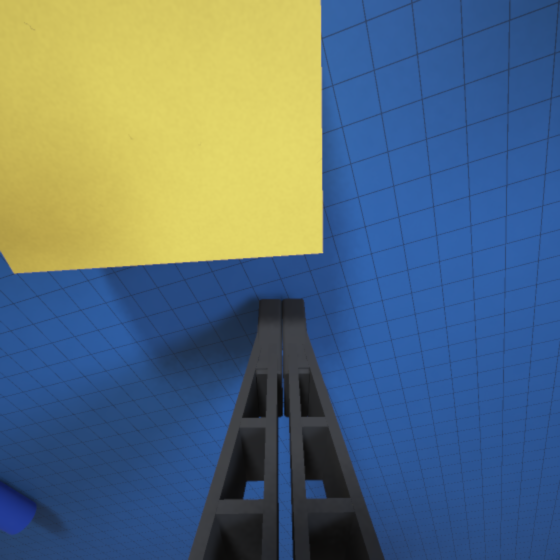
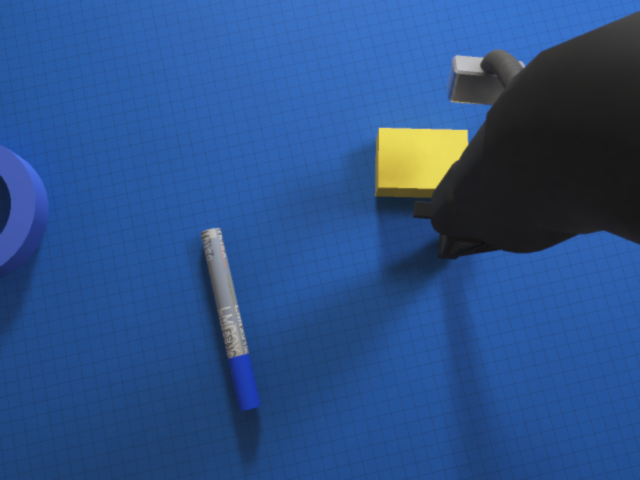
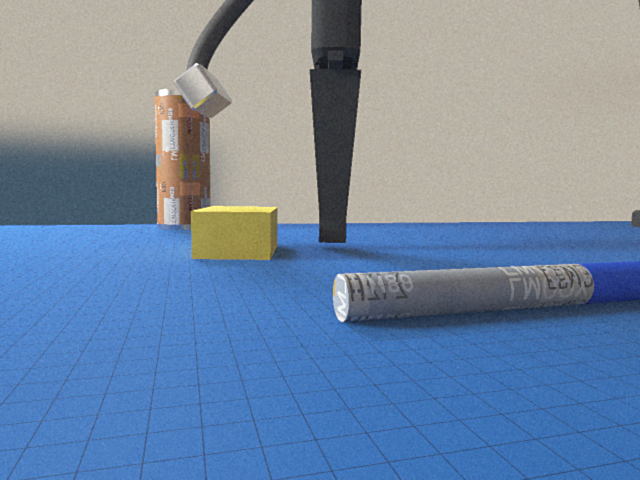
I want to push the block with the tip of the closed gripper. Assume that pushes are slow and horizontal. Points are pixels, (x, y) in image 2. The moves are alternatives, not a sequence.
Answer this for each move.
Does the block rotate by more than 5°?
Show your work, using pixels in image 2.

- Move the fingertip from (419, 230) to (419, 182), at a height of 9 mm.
Center of mass: (420, 163)
The line of the push goes through the center of mass.
That leaves almost no lever to turn it.
Answer: No

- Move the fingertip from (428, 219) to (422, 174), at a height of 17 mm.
Center of mass: (420, 163)
The line of the push goes through the center of mass.
That leaves almost no lever to turn it.
Answer: No
